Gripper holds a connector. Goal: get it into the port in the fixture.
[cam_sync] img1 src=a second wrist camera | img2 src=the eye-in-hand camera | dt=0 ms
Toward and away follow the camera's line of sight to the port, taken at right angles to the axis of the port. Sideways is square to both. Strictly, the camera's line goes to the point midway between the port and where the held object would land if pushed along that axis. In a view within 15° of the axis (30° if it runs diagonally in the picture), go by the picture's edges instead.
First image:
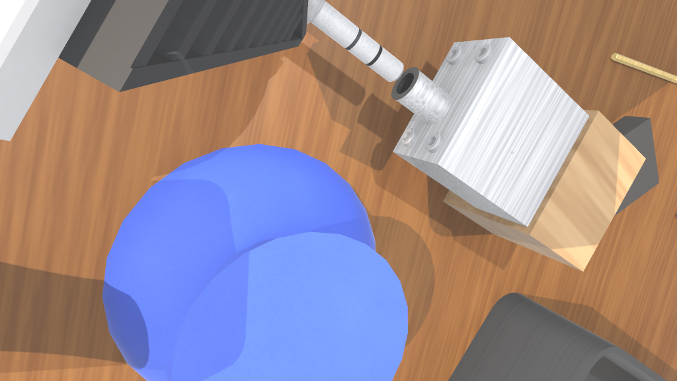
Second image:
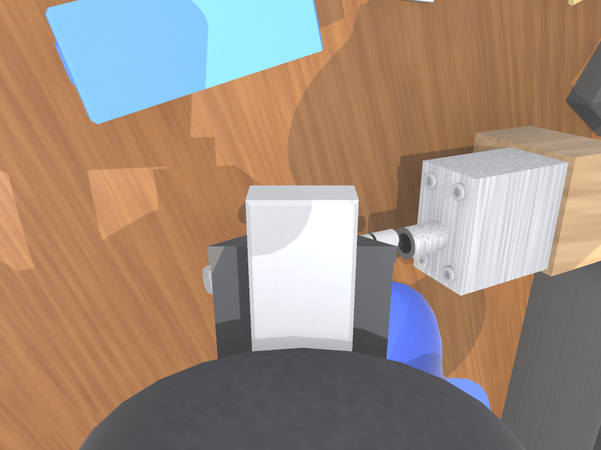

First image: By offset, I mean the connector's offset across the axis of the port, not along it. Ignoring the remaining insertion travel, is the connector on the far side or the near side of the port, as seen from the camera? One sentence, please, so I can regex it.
It is on the far side.

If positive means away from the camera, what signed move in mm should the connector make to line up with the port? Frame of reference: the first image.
-3 mm

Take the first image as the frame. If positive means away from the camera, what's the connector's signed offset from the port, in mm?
+3 mm

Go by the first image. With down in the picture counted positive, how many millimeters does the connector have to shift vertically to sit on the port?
1 mm

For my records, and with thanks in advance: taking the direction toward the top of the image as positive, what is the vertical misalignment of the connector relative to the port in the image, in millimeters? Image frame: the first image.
+1 mm
